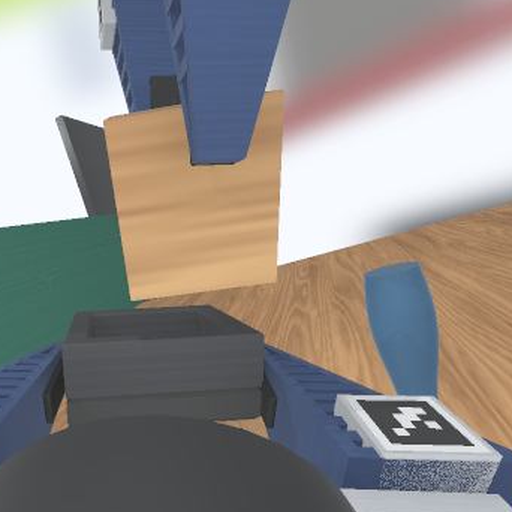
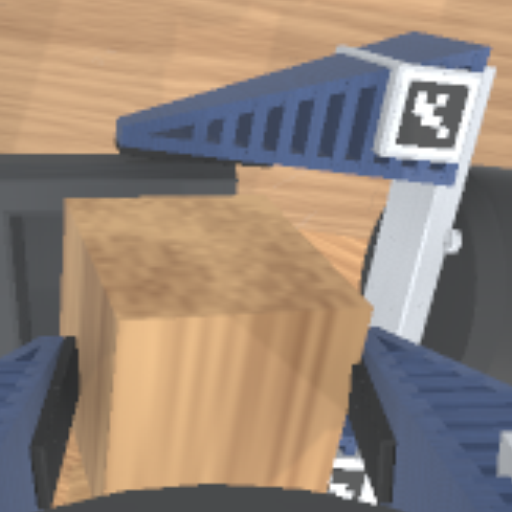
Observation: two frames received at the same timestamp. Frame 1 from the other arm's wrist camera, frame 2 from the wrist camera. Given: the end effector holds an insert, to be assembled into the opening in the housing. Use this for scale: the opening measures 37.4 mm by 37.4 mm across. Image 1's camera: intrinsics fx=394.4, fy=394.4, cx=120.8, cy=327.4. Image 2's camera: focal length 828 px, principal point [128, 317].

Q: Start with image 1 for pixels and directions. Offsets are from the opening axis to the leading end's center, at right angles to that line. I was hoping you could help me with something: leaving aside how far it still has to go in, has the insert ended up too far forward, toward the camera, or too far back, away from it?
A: forward

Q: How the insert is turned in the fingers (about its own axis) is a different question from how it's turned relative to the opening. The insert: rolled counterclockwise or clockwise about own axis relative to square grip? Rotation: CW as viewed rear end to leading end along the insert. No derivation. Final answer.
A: clockwise

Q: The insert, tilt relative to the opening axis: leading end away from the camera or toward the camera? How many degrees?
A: away, 18°

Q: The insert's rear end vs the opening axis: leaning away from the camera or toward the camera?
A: toward

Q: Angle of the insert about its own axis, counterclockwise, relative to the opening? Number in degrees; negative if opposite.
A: -5

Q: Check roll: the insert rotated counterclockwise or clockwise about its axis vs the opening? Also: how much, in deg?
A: clockwise, 5°

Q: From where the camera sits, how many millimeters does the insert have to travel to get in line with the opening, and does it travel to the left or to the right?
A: 12.3 mm, to the left

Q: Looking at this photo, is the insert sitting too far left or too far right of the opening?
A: It's sitting too far right.

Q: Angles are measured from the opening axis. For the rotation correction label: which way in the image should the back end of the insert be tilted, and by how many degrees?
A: Right, 4°

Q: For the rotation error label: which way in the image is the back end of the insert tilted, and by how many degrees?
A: Left, 4°
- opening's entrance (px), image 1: [151, 320]
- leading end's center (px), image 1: [192, 266]
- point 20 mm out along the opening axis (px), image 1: [149, 255]
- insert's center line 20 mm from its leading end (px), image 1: [187, 192]
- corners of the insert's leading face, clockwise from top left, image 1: [130, 254], [239, 238], [276, 281], [131, 301]
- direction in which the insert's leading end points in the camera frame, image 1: [0.15, 0.86, 0.48]
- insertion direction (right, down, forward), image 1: [0.05, 0.98, 0.20]
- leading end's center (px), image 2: [158, 288]
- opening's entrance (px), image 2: [106, 304]
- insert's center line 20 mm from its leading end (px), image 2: [190, 348]
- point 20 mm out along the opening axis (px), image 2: [96, 348]
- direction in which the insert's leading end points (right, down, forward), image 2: [-0.23, -0.50, 0.83]
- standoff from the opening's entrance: 1.69 cm
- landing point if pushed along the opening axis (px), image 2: [161, 255]
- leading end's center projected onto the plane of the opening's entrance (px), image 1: [192, 325]

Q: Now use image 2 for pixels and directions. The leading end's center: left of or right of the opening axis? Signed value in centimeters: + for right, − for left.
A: 0.90
